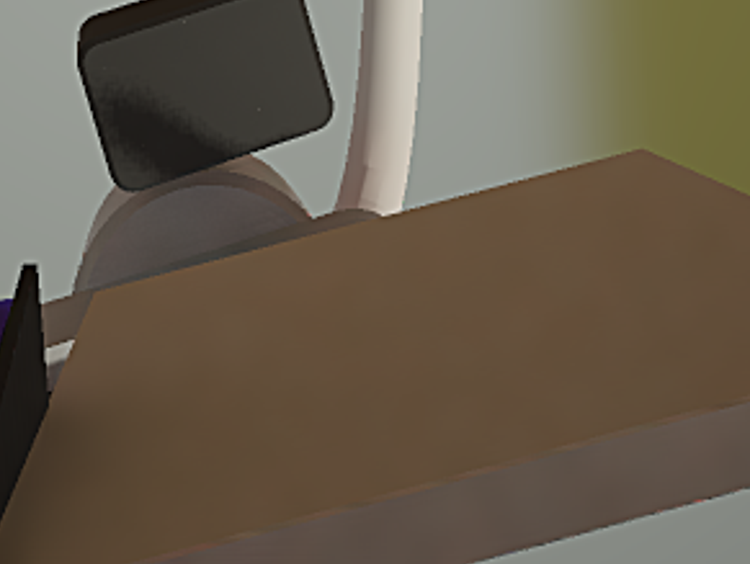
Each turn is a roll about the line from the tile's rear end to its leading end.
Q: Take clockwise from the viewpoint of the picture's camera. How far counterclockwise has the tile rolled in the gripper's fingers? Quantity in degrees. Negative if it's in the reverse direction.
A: 12
